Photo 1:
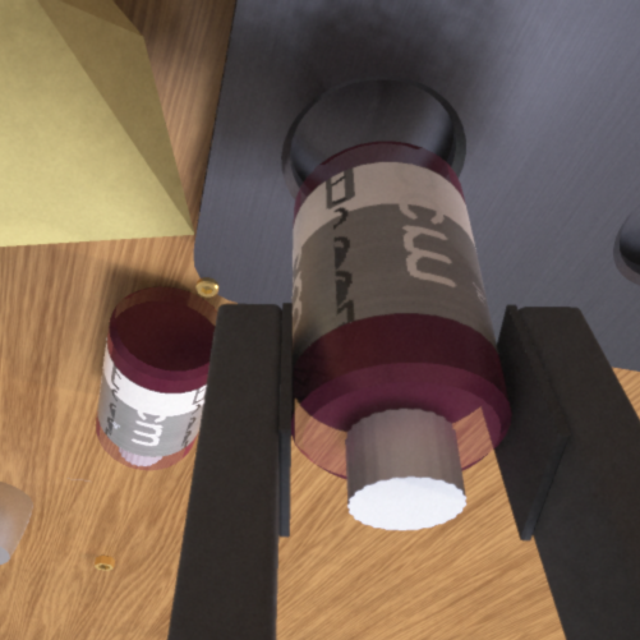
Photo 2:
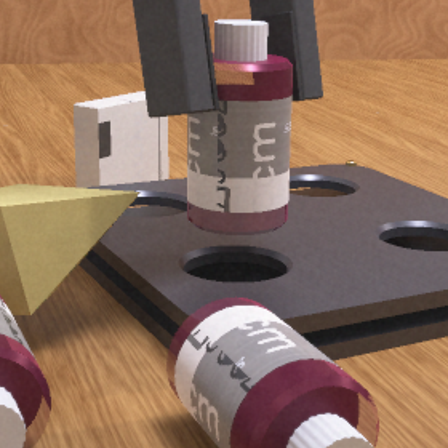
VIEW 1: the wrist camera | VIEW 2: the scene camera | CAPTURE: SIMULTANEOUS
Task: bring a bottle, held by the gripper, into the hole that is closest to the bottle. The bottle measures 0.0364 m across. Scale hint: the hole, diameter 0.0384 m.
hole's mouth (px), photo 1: (372, 161)
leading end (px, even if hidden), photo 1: (377, 208)
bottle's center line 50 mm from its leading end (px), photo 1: (395, 395)
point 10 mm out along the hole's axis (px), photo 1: (375, 189)
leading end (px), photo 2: (237, 222)
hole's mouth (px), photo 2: (235, 262)
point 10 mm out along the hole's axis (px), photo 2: (236, 237)
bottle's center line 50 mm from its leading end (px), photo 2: (240, 84)
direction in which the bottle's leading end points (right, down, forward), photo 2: [-0.04, 0.94, 0.33]
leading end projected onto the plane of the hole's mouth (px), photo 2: (236, 263)
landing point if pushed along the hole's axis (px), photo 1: (372, 163)
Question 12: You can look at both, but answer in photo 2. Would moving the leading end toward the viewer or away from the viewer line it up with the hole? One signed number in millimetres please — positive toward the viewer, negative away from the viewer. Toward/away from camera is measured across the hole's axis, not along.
-0.3
